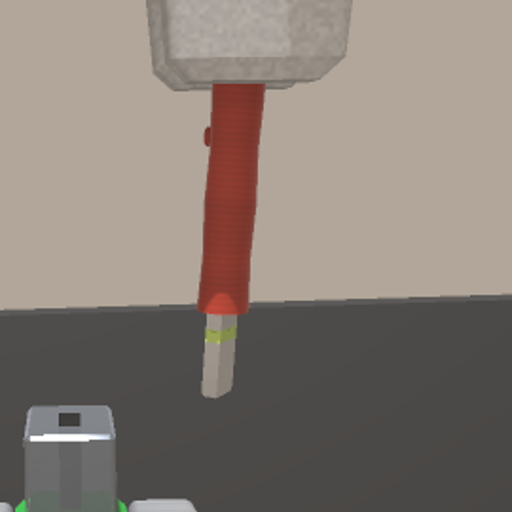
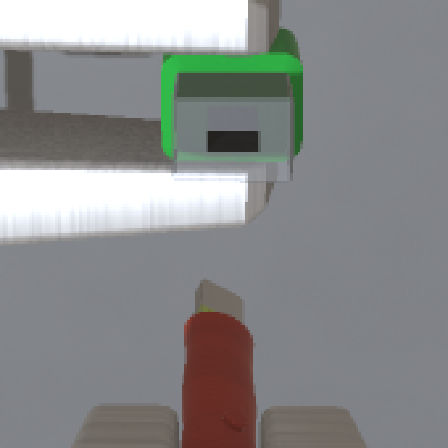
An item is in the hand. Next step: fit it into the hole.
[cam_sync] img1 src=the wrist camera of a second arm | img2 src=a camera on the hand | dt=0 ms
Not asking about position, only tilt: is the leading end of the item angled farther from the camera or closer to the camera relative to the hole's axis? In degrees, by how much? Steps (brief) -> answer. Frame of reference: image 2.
If it were straight, the item would be seen about 24° from end-on
It's seen about 28° from end-on
Its rear end leans 28 - 24 = 4° farther from the camera, so its leading end points closer to the camera
Answer: closer, 4 degrees
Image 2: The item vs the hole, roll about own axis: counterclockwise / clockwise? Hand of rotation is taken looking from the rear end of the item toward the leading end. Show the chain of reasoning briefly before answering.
Across its leading end, its midline runs from x=201, y=284 to x=236, y=302
Matched to the hole, that would run from x=198, y=293 to x=239, y=293
So it's rolled about 29° clockwise
Answer: clockwise
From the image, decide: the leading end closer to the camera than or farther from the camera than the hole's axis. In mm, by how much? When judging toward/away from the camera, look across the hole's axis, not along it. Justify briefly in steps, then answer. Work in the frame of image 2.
Image 2: leading end at x=219, y=293, hole at x=232, y=141
Image 1: leading end at x=216, y=393, hole at x=69, y=419
Let g be the gap along the axis, d the offset away from image 2's camera, and s the offset to the right in image 2
s ≈ -1.4 mm
In image 2 it looks 14.5 mm out along the axis: 0.31 g + 0.95 d + 0.02 s = 14.5
In image 1 it looks 2.3 mm out along the axis: 0.96 g + 0.27 s = 2.3
Solving: g = 2.8 mm, d = 14.4 mm
Answer: farther, 14.4 mm
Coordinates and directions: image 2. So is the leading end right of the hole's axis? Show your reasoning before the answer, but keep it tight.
Leading end at x=219, y=293, hole at x=232, y=141
Gap along the axis ≈ 2.7 mm
Pushed straight in, it lands at x=219, y=281
Its miss has a component of 15.0 px left
Scale that way ≈ 10.39 px/mm
Offset = 15.0 / 10.39 = 1.4 mm
Answer: no
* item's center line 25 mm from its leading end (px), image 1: x=235, y=135
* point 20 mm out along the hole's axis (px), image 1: x=67, y=217
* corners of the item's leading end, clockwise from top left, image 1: x=203, y=396, x=217, y=388, x=230, y=390, x=216, y=398
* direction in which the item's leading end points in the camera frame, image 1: [-0.06, 0.99, 0.10]
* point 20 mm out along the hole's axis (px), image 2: x=234, y=218
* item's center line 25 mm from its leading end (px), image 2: x=218, y=446
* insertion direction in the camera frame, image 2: [0.02, -0.24, 0.97]
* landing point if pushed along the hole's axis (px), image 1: x=216, y=420
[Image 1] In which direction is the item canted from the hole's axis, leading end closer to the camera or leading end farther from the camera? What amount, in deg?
0 degrees
